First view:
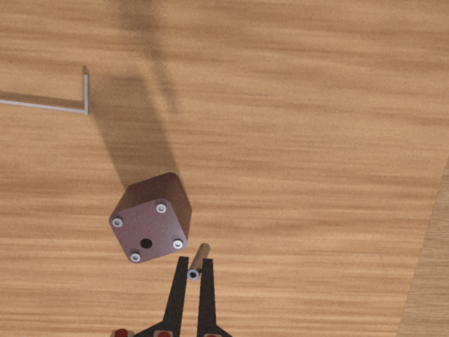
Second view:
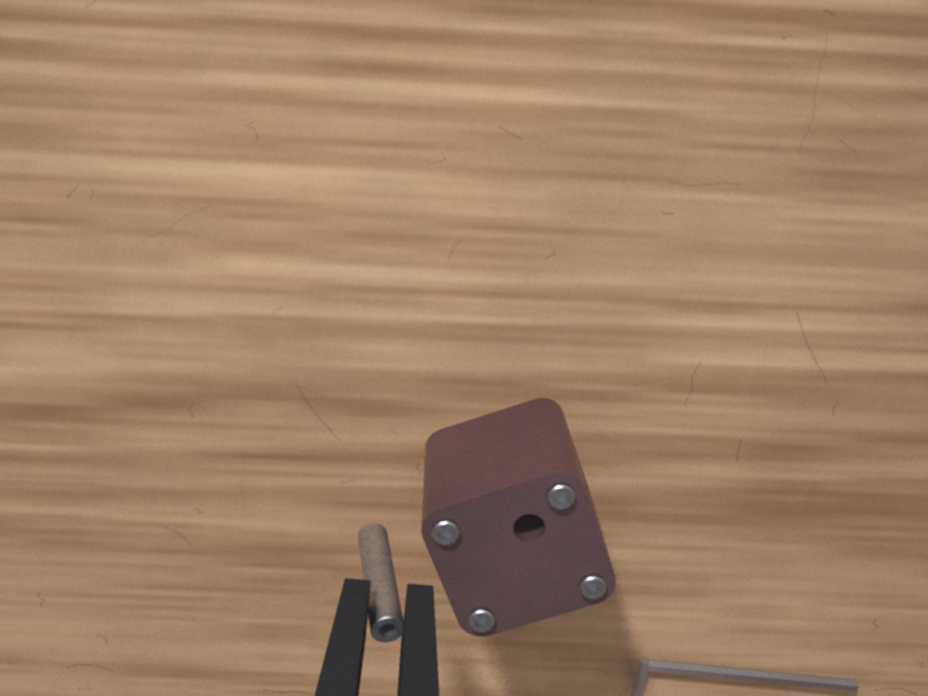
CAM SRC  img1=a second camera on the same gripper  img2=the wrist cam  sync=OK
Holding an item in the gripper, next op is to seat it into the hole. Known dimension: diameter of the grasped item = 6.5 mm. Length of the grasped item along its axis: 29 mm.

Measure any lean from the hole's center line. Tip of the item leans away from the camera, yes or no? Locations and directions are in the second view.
No
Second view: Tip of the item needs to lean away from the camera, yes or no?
Yes
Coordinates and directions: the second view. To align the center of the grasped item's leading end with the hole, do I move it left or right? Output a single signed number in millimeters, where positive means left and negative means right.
-34.4
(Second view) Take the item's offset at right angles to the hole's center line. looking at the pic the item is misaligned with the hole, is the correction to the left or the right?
to the right
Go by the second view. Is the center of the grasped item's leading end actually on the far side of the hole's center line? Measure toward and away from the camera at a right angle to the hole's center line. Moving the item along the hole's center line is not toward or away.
no
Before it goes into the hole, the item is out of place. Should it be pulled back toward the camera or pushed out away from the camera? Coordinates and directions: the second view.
Pushed out
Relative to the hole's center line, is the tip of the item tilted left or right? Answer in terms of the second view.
left
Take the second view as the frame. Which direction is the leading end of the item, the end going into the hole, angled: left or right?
left
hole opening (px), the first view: (146, 243)
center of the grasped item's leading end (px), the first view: (205, 248)
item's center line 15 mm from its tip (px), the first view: (199, 261)
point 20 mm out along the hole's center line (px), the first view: (138, 264)
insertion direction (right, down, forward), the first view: [-0.02, -0.35, 0.94]
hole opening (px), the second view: (529, 528)
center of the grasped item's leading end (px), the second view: (372, 535)
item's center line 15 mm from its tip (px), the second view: (379, 581)
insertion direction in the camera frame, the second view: [-0.02, -0.35, 0.94]
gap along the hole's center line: 3.8 mm
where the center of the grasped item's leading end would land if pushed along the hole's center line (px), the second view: (373, 525)
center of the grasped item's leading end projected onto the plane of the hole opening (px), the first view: (205, 244)
